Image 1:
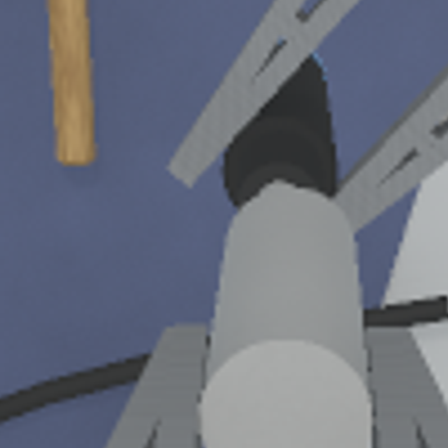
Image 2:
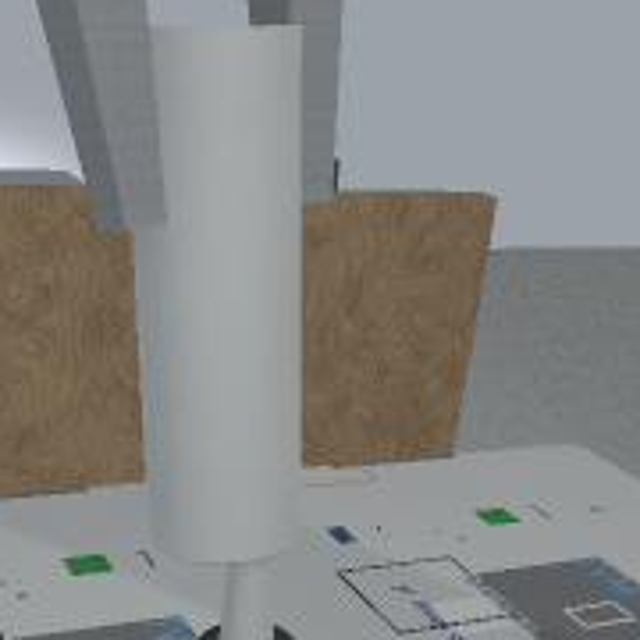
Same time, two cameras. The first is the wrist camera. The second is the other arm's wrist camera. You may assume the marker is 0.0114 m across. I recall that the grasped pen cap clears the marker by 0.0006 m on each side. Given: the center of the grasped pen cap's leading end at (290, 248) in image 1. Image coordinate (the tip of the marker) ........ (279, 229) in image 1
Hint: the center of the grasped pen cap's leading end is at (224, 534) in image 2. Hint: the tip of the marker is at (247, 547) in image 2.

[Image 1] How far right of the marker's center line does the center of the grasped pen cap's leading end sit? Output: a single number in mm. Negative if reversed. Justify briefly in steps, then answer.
Leading end at (290, 248), marker at (279, 229)
Gap along the axis ≈ 1.0 mm
Pushed straight on, it lands at (290, 245)
Its miss has a component of 11.7 px right
Scale that way ≈ 8.84 px/mm
Offset = 11.7 / 8.84 = 1.3 mm
=> +1.3
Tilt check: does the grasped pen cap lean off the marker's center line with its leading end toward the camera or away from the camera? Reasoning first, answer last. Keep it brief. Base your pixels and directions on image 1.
If it were straight, the grasped pen cap would be seen about 16° from end-on
It's seen about 19° from end-on
Its rear end leans 19 - 16 = 3° away from the camera, so its leading end points toward the camera
=> toward
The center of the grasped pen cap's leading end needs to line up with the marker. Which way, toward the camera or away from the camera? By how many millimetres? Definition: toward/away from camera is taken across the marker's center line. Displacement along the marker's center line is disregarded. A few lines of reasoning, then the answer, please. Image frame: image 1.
Image 1: leading end at (290, 248), marker at (279, 229)
Image 2: leading end at (224, 534), marker at (247, 547)
Let g be the gap along the axis, d the offset away from image 1's camera, and s the offset to the right in image 1
s ≈ 1.3 mm
In image 1 it looks 2.1 mm out along the axis: 0.26 g + 0.96 d - 0.01 s = 2.1
In image 2 it looks 1.2 mm out along the axis: 0.9 g + 0.34 d - 0.28 s = 1.2
Solving: g = 1.0 mm, d = 1.9 mm
=> 1.9 mm toward
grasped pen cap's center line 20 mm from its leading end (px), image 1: (288, 313)
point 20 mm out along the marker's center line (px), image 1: (277, 281)
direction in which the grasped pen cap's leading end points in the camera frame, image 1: [0.02, -0.26, 0.97]
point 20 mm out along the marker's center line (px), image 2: (249, 345)
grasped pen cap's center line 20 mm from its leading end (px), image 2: (219, 329)
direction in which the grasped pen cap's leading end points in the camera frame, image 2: [0.01, 0.91, 0.42]
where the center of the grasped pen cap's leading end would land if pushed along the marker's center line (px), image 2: (224, 544)
